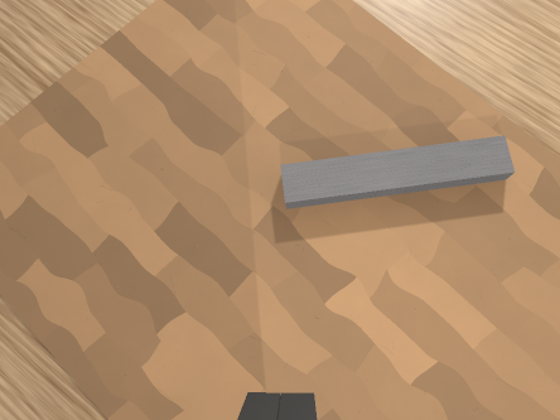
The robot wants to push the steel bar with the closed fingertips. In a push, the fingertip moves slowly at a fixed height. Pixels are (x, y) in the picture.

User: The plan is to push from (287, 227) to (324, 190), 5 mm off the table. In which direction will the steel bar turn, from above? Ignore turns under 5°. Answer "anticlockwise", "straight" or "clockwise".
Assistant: clockwise
